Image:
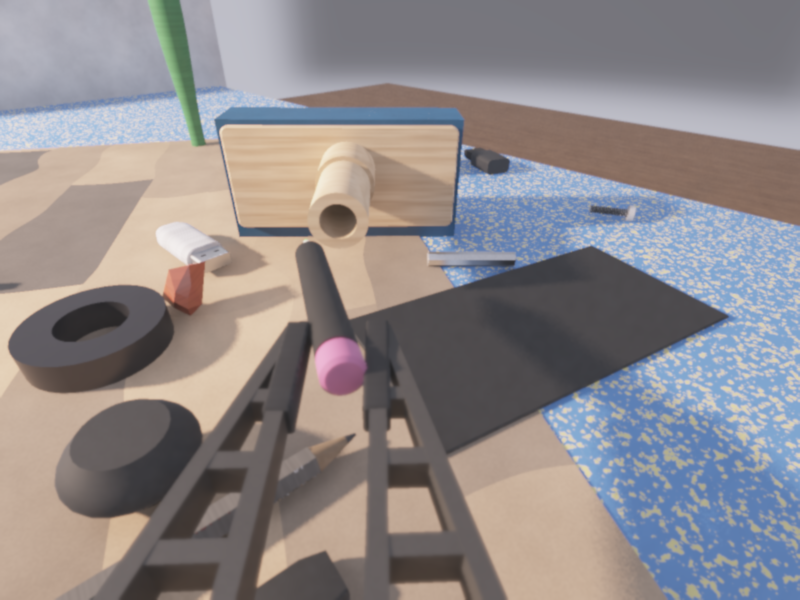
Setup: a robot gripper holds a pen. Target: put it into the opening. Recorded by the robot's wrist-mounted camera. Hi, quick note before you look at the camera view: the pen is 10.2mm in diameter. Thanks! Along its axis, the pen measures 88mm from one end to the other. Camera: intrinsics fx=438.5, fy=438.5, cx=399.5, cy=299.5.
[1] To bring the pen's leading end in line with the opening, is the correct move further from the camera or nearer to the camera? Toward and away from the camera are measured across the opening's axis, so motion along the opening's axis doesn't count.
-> nearer

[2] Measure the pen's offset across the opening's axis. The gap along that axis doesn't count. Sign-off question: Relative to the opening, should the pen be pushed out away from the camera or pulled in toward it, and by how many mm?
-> In toward the camera, 7.3 mm

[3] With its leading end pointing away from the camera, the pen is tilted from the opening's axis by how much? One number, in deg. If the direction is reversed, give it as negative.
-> 11

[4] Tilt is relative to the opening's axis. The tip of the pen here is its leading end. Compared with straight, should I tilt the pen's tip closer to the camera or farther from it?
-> Closer to the camera.

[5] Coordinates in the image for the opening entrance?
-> [338, 221]

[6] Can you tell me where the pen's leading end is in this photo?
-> [306, 240]

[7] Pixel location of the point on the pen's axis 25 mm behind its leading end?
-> [312, 265]

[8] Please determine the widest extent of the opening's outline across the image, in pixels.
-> 39

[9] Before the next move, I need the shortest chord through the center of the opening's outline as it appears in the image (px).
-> 35

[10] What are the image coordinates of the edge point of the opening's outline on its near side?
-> [342, 204]

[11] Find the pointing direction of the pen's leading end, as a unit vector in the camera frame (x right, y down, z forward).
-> [-0.27, -0.44, 0.86]

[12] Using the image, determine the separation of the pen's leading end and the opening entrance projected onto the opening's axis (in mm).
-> 7.9

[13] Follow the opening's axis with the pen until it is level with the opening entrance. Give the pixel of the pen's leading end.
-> [308, 231]
